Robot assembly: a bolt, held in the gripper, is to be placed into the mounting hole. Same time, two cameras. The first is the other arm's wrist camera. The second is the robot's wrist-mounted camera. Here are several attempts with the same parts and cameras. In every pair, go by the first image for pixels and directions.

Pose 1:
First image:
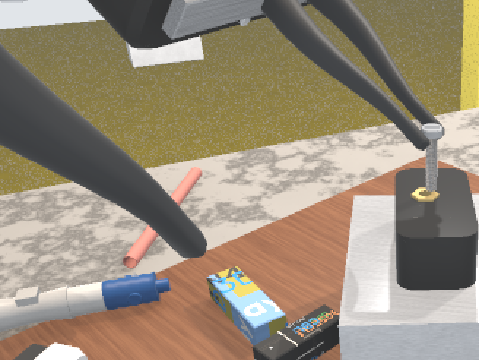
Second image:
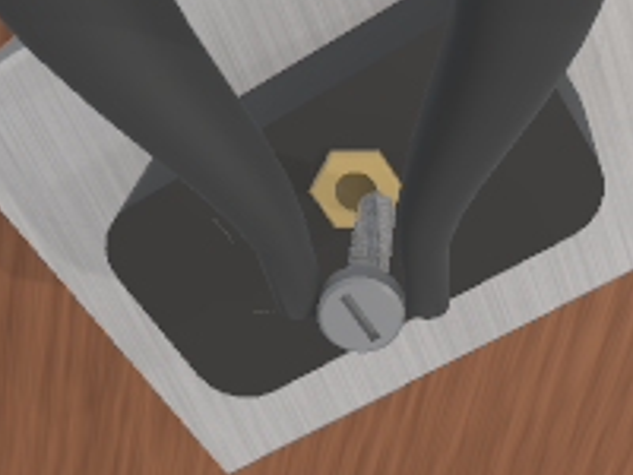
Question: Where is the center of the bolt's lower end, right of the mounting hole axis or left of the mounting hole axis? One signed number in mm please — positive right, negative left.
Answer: 3
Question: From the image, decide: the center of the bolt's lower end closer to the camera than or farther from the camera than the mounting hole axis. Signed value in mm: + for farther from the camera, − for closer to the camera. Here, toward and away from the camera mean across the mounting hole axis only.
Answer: 2
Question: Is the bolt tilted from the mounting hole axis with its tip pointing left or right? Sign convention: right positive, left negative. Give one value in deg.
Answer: 0

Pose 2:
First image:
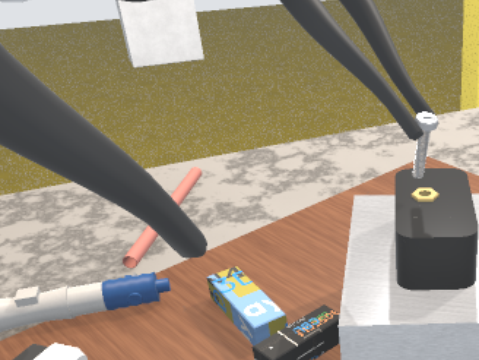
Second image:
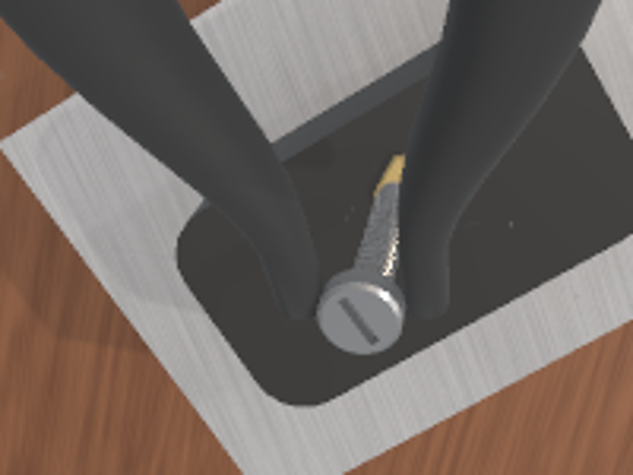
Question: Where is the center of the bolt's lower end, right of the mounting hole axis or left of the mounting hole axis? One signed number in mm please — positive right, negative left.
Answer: -3
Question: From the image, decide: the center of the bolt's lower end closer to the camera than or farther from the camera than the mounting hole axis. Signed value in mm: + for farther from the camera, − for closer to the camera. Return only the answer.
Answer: -1
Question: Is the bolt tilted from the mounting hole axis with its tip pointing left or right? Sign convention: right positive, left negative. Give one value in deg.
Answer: -8
